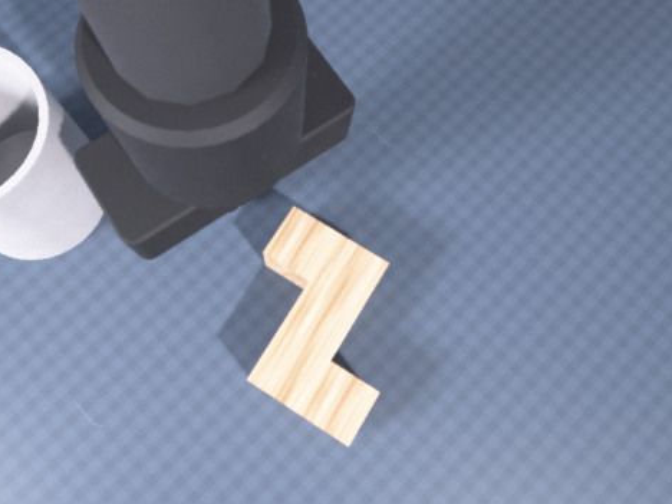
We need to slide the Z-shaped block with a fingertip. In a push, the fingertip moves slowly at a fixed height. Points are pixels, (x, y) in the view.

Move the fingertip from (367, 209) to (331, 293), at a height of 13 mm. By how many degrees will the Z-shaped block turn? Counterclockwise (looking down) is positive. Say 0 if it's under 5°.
0
